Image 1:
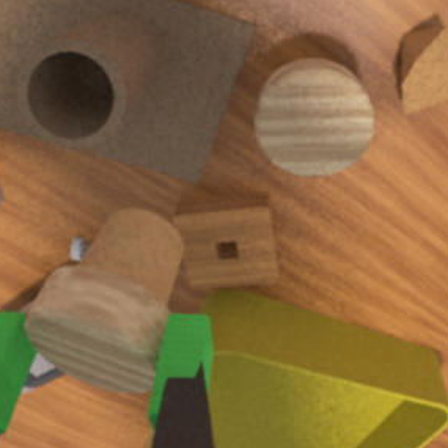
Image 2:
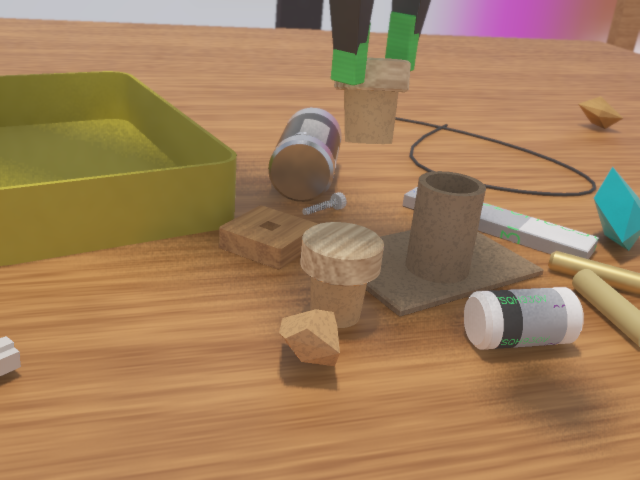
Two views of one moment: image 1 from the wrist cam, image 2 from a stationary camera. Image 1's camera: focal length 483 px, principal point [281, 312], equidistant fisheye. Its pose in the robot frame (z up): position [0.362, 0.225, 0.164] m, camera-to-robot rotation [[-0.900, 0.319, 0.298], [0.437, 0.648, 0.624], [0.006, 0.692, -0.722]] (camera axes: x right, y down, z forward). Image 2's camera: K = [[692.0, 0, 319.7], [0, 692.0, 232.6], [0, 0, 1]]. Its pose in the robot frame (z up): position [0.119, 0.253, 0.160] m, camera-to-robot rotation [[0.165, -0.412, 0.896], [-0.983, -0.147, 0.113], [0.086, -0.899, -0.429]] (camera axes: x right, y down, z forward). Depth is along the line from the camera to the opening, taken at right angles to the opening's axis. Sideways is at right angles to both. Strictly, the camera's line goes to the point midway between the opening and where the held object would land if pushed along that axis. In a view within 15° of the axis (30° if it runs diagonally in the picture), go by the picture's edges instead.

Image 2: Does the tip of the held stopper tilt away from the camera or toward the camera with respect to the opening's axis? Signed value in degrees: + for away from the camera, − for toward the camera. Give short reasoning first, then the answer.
If it were straight, the held stopper would be seen about 72° from end-on
It's seen about 87° from end-on
Its tail end leans 87 - 72 = 15° away from the camera, so its tip points toward the camera
Answer: -15
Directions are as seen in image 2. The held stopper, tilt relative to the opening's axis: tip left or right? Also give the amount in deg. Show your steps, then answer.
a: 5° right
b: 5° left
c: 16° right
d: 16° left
Tip at [368, 142]
30 mm back along its center line: [372, 75]
If it were straight, that would be at [376, 77]
The difference has a component of 5.6 px left
At about 2.25 px/mm, that's 5.6 / 2.25 = 2.5 mm
Its tail end leans asin(2.5 / 30) = 5° that way, so its tip points right
Answer: a
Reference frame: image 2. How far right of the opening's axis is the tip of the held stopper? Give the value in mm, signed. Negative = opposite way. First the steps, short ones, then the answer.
Tip at [368, 142], opening at [452, 183]
Gap along the axis ≈ 14.3 mm
Pushed straight in, it lands at [364, 171]
Its miss has a component of 88.1 px left
Scale that way ≈ 2.17 px/mm
Offset = 88.1 / 2.17 = 40.6 mm
Answer: -40.6
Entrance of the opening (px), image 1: [69, 96]
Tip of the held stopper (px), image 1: [144, 238]
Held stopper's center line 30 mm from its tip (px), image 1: [100, 333]
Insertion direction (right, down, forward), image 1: [-0.01, -0.69, 0.72]
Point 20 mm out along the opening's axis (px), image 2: [459, 141]
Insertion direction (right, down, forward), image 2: [-0.09, 0.90, 0.43]
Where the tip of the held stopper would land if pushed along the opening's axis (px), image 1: [155, 210]
